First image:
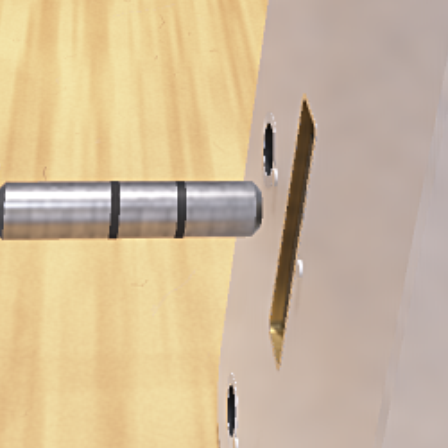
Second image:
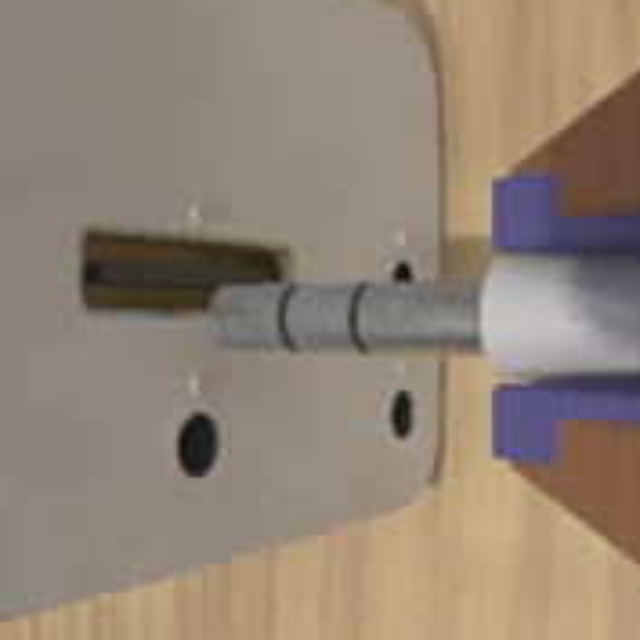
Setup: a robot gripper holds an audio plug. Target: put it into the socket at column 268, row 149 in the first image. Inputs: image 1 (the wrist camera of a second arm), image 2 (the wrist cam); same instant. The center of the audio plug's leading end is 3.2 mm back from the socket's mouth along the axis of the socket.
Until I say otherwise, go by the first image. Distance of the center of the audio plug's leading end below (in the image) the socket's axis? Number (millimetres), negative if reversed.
7.0
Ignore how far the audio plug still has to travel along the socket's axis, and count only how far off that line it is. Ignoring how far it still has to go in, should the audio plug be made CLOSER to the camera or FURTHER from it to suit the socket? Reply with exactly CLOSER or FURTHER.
FURTHER
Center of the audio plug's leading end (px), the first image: [259, 208]
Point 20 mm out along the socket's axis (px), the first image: [110, 149]
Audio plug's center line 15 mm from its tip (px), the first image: [130, 209]
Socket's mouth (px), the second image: [198, 445]
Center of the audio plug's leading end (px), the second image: [220, 318]
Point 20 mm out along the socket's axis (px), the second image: [370, 460]
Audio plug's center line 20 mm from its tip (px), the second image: [400, 318]
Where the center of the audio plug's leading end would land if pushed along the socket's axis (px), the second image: [195, 318]
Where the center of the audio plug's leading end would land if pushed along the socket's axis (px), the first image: [285, 208]
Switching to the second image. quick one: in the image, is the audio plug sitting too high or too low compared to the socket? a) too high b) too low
a
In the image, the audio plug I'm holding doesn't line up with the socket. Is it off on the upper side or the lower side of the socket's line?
upper
